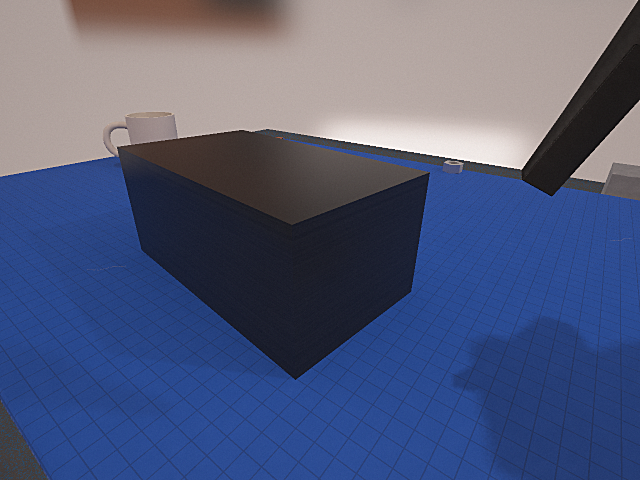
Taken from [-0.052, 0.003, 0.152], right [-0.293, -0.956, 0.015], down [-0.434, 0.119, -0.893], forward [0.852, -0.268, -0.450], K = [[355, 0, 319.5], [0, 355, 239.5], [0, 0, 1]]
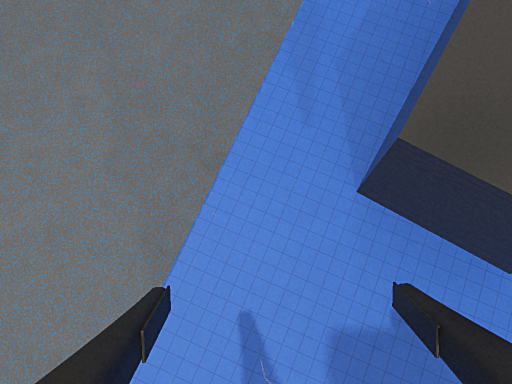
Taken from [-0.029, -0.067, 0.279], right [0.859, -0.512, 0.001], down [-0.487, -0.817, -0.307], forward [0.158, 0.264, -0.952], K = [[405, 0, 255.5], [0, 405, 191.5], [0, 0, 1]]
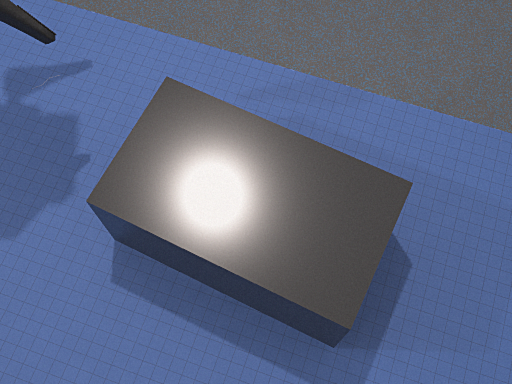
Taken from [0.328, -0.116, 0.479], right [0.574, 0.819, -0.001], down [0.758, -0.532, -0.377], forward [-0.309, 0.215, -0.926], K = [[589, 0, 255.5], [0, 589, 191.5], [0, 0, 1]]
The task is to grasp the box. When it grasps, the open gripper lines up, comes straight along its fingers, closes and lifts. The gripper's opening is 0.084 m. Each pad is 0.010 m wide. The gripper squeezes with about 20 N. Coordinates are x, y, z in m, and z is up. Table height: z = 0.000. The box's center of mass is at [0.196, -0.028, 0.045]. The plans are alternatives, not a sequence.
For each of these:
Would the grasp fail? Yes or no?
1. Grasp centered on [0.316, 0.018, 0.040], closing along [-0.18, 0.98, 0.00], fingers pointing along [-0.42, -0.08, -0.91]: Yes
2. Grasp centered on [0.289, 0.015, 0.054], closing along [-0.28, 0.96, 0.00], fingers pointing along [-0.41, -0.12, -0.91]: Yes
